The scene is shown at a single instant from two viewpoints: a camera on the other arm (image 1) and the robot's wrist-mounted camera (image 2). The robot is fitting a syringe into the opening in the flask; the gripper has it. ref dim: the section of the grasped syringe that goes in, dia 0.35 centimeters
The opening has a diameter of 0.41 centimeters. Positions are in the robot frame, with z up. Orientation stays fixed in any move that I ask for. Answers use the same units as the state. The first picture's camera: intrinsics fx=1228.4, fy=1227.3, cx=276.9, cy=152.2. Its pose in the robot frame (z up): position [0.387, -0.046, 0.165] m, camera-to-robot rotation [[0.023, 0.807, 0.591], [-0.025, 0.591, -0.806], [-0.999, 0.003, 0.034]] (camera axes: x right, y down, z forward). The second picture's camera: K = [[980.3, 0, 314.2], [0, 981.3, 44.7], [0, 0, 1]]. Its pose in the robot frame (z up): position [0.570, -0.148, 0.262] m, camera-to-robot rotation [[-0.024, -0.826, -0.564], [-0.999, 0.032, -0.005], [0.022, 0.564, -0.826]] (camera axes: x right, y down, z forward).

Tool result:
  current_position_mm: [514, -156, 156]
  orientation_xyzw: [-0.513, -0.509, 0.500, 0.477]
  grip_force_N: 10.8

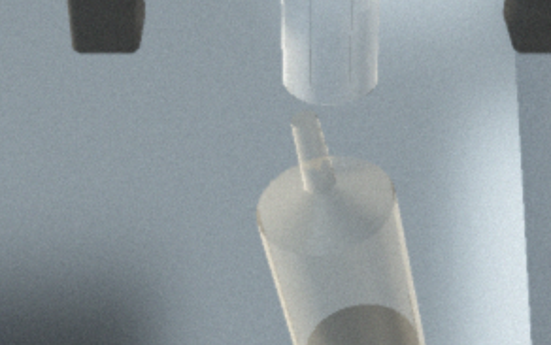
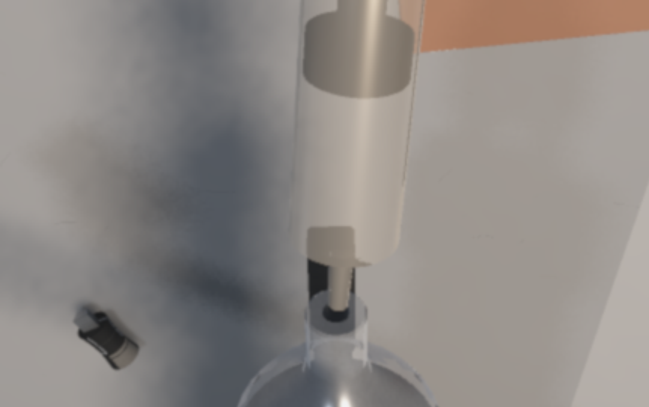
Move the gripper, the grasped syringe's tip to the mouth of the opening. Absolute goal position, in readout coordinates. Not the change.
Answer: [509, -156, 153]
